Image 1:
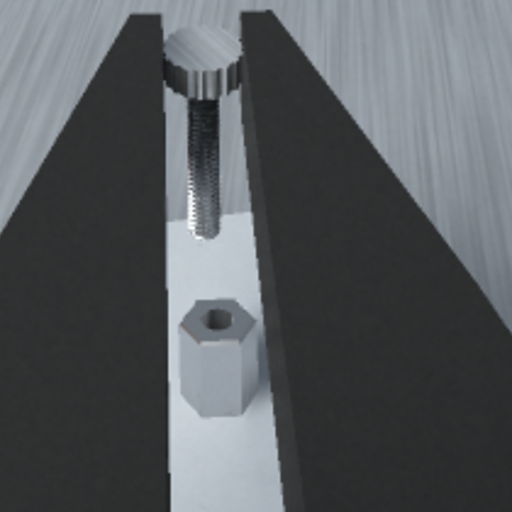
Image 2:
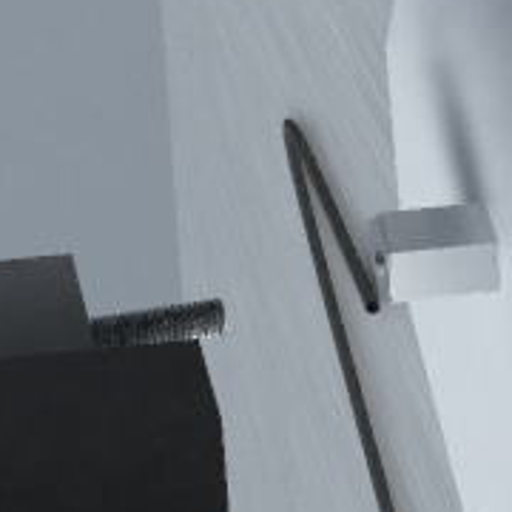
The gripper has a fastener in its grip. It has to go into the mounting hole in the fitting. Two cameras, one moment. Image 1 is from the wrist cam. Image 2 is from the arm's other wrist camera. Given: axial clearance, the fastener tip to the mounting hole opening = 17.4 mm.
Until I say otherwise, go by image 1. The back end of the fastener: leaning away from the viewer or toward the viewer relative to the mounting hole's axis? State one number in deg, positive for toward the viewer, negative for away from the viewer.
7

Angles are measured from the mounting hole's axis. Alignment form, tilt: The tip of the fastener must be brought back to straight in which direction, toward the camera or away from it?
The tip must be brought back 7° toward the camera.

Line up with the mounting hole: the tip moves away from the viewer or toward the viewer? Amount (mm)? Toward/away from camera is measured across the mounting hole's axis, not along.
6.0 mm away

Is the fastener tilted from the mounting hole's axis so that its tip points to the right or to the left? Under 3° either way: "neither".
neither

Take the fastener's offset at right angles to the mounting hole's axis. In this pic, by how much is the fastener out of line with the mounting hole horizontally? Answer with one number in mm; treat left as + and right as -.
+1.4 mm

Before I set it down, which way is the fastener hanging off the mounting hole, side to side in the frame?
Left
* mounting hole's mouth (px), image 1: (217, 319)
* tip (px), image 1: (204, 230)
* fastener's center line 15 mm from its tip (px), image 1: (203, 129)
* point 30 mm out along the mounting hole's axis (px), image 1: (213, 113)
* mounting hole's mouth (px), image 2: (379, 258)
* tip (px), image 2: (223, 316)
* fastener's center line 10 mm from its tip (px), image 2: (127, 330)
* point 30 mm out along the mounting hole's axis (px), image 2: (94, 287)
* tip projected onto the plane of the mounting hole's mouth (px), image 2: (394, 299)
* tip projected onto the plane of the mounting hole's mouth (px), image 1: (207, 351)

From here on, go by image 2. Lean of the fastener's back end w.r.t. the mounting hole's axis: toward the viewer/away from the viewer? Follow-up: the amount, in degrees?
6° toward

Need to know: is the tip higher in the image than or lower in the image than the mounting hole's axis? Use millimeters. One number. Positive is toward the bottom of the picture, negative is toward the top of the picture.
4.2

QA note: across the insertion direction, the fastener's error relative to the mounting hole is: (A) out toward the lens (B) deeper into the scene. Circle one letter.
A

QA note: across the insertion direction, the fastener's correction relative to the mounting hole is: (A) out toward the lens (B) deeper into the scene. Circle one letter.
B

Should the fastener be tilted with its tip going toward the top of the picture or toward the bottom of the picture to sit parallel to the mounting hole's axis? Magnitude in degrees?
3° down

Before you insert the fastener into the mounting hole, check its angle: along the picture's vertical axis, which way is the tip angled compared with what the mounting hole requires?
Up
